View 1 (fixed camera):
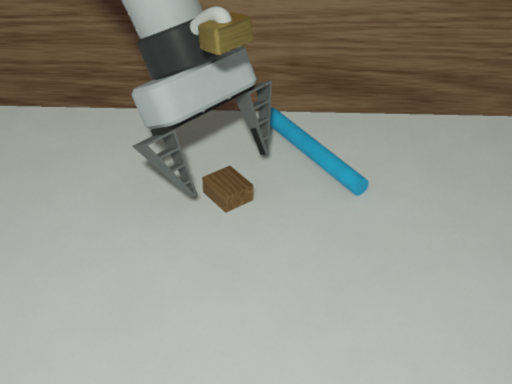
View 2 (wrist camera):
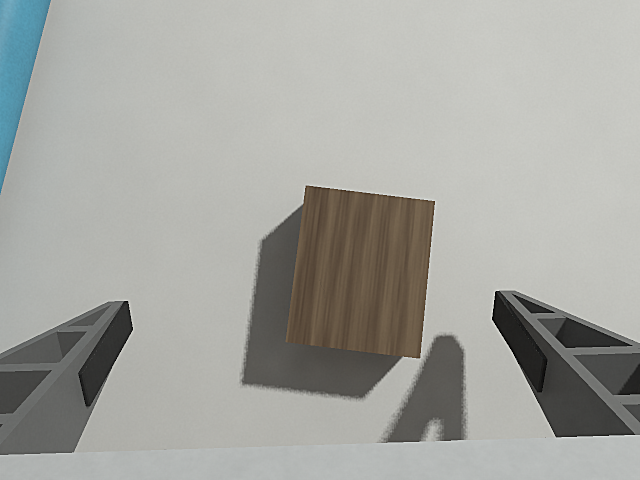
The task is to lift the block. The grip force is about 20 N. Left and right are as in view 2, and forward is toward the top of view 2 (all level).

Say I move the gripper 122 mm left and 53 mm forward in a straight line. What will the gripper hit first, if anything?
The block
